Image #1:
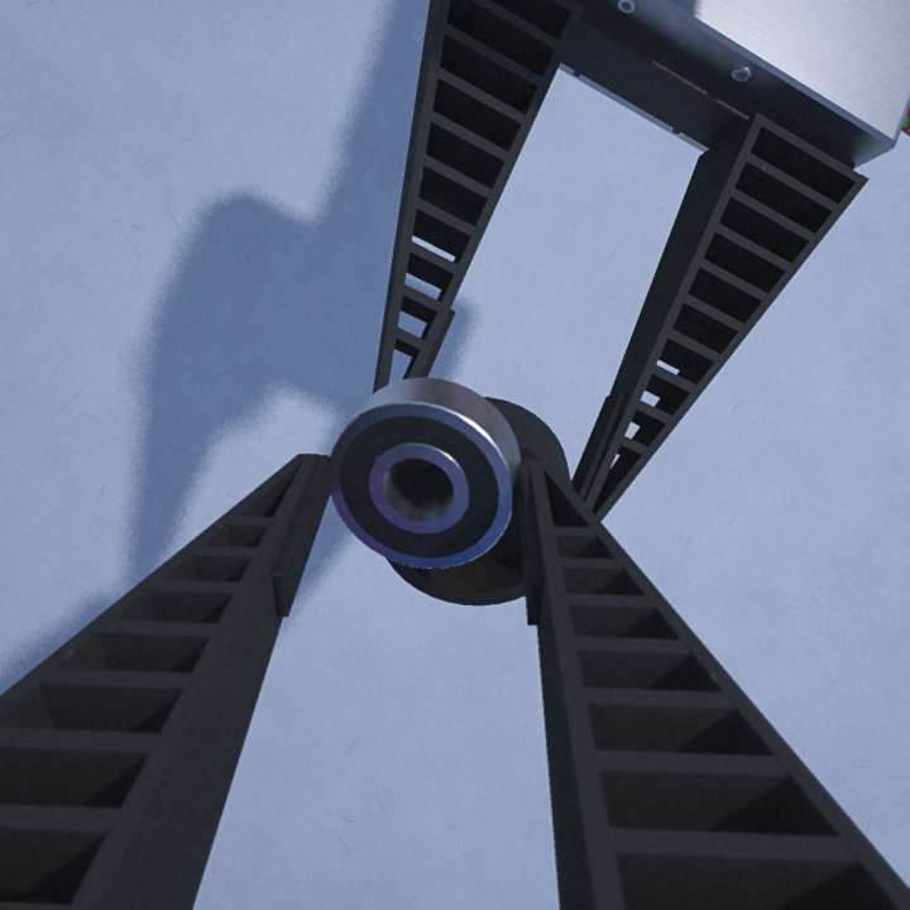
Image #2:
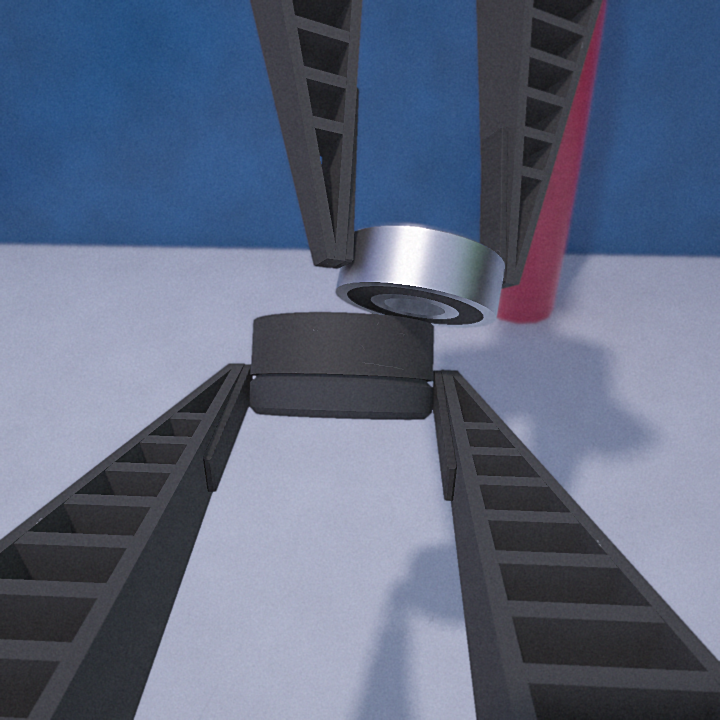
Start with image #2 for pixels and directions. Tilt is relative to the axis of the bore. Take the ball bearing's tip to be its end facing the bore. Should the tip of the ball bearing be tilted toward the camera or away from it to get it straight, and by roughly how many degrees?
Away from the camera, 3.0°
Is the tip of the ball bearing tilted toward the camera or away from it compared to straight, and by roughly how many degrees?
Toward the camera, 3.0°
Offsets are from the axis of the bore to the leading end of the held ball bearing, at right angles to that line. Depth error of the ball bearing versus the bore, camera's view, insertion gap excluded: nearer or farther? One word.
nearer
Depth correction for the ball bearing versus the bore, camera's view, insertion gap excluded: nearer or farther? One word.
farther
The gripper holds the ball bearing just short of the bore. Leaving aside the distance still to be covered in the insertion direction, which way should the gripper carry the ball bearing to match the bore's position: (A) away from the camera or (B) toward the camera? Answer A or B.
A
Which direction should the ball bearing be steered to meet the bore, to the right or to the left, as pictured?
It should be steered to the left.
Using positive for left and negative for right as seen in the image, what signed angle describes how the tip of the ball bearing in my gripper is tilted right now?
8.8°
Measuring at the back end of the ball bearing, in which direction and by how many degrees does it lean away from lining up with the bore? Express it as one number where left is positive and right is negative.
-8.8°
